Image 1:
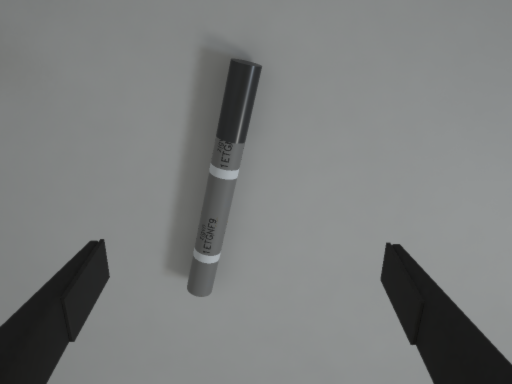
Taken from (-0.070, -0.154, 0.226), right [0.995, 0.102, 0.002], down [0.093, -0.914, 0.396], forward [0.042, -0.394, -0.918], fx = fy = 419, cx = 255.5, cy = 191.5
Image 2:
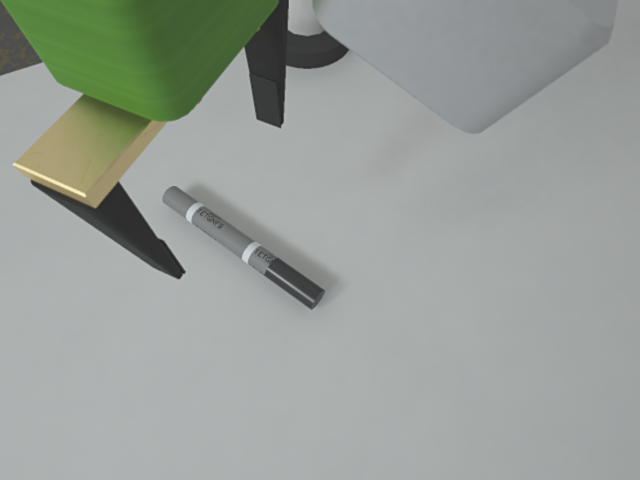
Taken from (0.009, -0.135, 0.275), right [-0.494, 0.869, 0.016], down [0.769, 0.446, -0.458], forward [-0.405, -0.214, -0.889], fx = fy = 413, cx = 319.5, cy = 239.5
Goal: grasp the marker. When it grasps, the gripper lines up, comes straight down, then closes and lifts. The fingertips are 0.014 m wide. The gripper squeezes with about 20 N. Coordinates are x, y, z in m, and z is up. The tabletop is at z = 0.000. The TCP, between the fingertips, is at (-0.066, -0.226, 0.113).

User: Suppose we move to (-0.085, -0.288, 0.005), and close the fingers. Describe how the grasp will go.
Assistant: It's held firmly, and lifts cleanly.

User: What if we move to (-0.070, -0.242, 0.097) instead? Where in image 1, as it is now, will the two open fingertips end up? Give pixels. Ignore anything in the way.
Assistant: (113, 269) and (351, 272)

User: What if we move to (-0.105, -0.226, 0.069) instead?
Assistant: (44, 191) and (258, 194)
